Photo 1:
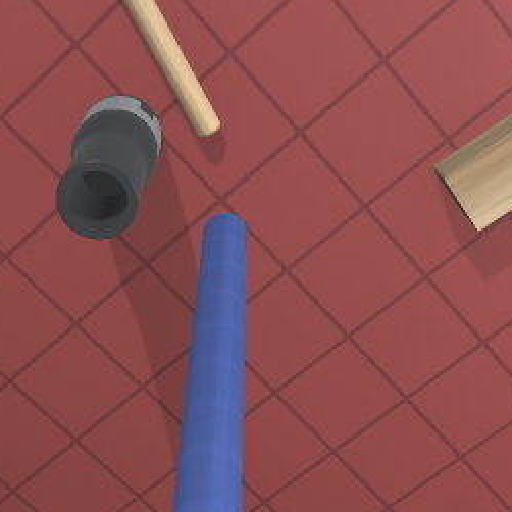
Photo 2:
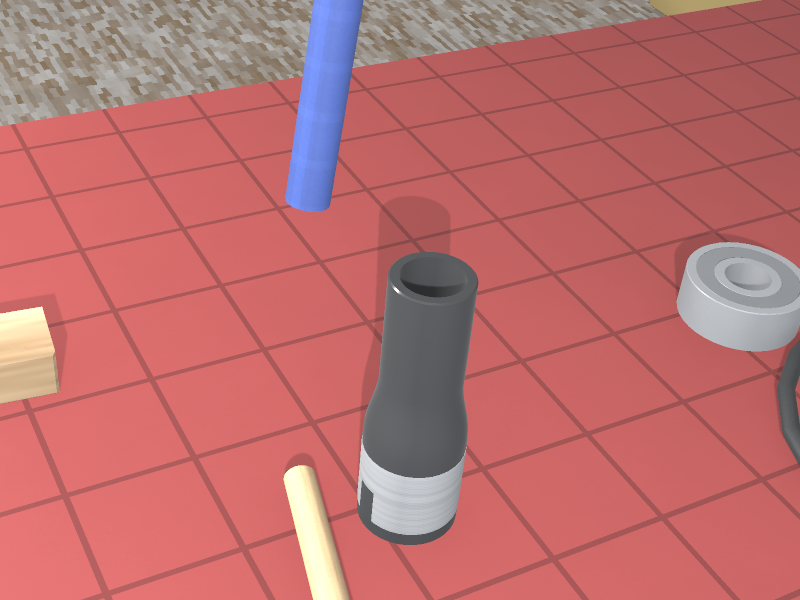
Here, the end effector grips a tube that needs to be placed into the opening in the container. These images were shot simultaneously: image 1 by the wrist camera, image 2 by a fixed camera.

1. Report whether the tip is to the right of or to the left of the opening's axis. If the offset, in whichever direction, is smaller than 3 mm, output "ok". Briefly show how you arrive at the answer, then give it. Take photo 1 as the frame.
Tip at [225, 232], opening at [96, 201]
Gap along the axis ≈ 10.3 mm
Pushed straight in, it lands at [223, 218]
Its miss has a component of 128.2 px to the right
Scale that way ≈ 3.92 px/mm
Offset = 128.2 / 3.92 = 32.7 mm
=> Right
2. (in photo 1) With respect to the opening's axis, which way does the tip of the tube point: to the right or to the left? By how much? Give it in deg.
Right, 2 degrees
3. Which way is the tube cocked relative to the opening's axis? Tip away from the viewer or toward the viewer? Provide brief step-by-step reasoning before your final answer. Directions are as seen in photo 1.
If it were straight, the tube would be seen about 20° from end-on
It's seen about 29° from end-on
Its rear end leans 29 - 20 = 9° away from the viewer, so its tip points toward the viewer
=> Toward
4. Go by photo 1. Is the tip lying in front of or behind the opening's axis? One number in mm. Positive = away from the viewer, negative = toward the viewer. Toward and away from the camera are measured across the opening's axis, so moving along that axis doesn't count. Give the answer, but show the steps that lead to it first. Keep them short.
Photo 1: tip at [225, 232], opening at [96, 201]
Photo 2: tip at [307, 201], opening at [433, 276]
Let g be the gap along the axis, d the offset away from photo 1's camera, and s the offset to the right in photo 1
s ≈ 32.7 mm
In photo 1 it looks -3.9 mm out along the axis: 0.32 g + 0.92 d - 0.23 s = -3.9
In photo 2 it looks 14.1 mm out along the axis: 0.81 g + 0.56 d + 0.17 s = 14.1
Solving: g = 10.3 mm, d = 0.4 mm
=> 0.4
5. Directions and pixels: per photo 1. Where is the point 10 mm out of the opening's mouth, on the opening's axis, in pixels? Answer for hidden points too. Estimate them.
[92, 213]
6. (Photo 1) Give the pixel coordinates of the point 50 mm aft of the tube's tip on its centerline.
[216, 356]
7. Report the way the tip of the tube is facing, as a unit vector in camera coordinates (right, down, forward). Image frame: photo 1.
[0.06, -0.50, 0.86]
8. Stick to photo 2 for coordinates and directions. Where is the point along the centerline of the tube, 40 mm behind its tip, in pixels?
[333, 36]
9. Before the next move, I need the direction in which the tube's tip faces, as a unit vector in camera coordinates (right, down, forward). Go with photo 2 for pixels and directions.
[-0.17, 0.86, 0.47]
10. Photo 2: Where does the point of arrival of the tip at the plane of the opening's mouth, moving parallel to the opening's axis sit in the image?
[306, 238]
